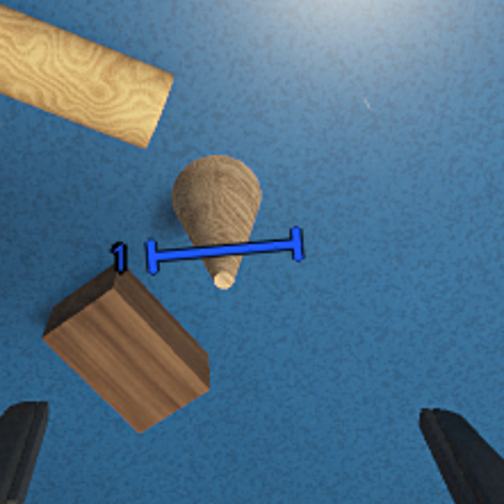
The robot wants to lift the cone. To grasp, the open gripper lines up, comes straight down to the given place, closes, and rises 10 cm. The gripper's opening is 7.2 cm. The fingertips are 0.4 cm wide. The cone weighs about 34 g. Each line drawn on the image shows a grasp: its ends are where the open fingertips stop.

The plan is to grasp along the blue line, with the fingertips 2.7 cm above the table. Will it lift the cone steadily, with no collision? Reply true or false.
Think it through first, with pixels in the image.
Open fingertips: [152, 256] and [297, 243]
Way in: clear.
The fingers overlap it by 0.9 cm from their tips.
They only catch its edge, so the first finger pushes it aside.
Answer: false
